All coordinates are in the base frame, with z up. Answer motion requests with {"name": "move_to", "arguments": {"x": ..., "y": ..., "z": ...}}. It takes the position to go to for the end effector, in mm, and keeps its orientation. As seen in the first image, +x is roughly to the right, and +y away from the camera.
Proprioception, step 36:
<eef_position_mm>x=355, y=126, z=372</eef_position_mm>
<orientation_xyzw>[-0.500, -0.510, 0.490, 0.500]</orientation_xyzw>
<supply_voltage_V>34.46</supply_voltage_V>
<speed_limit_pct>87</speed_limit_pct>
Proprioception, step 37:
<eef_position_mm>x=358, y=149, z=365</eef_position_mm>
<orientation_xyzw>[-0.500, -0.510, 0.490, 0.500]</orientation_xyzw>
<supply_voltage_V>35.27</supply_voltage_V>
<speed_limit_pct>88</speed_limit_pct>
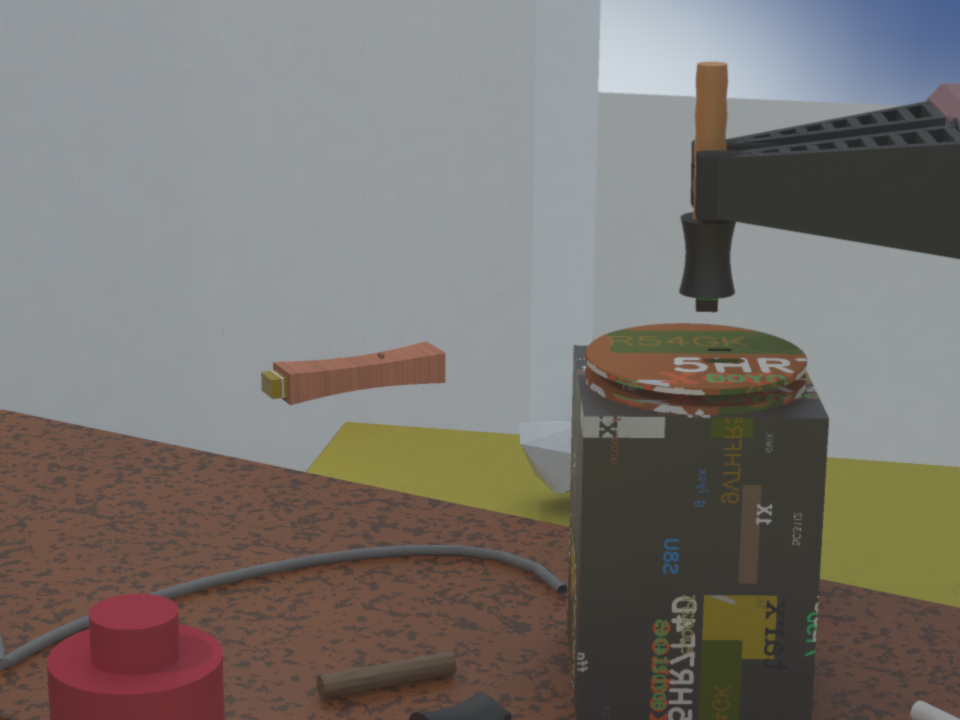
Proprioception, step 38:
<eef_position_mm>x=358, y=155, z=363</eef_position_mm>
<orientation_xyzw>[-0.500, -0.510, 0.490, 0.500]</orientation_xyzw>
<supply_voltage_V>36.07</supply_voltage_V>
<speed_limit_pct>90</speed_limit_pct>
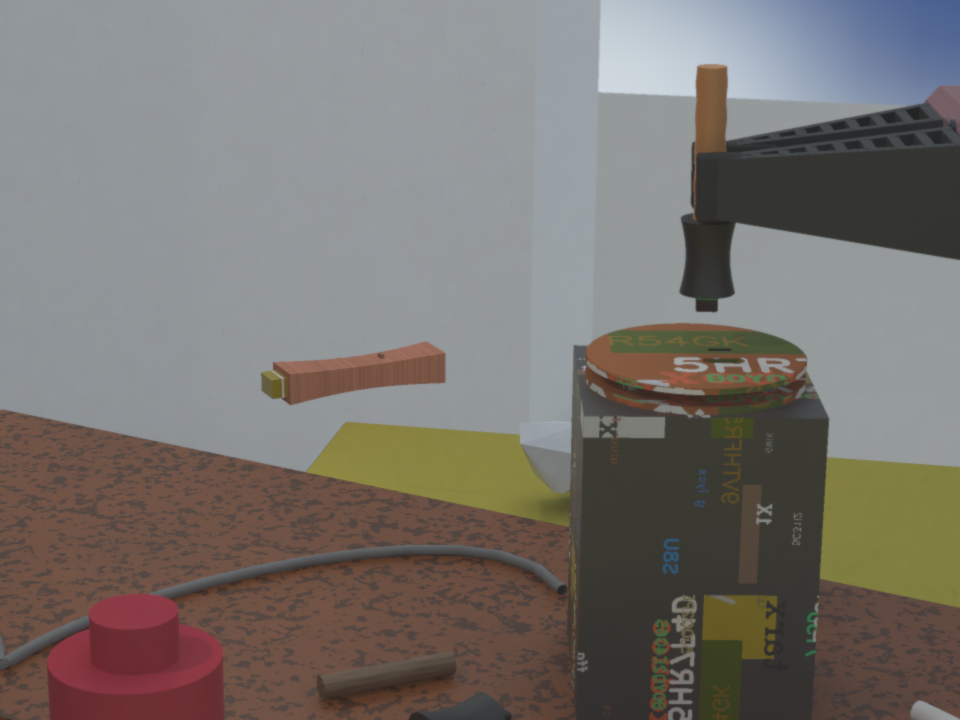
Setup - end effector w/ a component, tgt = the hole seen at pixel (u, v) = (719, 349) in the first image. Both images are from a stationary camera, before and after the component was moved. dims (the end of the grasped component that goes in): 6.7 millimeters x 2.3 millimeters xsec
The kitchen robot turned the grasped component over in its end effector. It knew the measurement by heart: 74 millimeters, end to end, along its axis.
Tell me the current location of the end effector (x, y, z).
x=358, y=155, z=363
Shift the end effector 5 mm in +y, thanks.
{"name": "move_to", "arguments": {"x": 358, "y": 160, "z": 363}}
